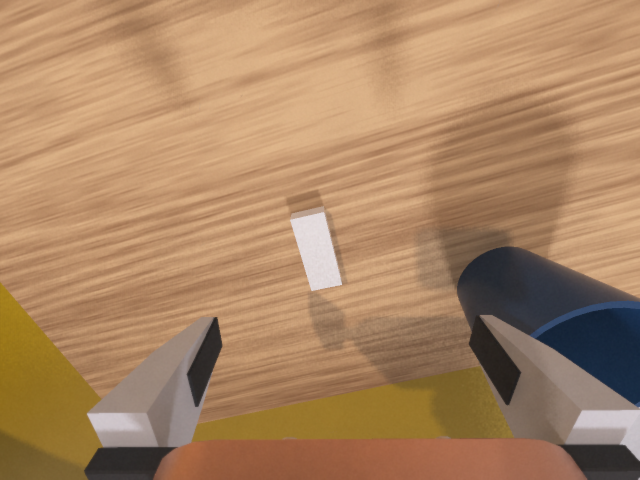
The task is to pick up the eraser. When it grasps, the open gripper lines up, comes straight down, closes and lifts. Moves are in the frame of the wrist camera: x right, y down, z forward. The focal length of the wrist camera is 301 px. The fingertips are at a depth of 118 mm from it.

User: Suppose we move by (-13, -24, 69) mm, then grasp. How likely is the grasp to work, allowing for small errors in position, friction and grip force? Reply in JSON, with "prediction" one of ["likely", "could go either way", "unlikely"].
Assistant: {"prediction": "could go either way"}

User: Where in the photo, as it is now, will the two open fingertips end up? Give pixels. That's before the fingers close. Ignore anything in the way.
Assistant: (236, 258) and (395, 257)

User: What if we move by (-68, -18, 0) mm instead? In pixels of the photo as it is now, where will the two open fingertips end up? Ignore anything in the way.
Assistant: (48, 284) and (300, 283)

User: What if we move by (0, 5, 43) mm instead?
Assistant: (246, 316) and (431, 315)
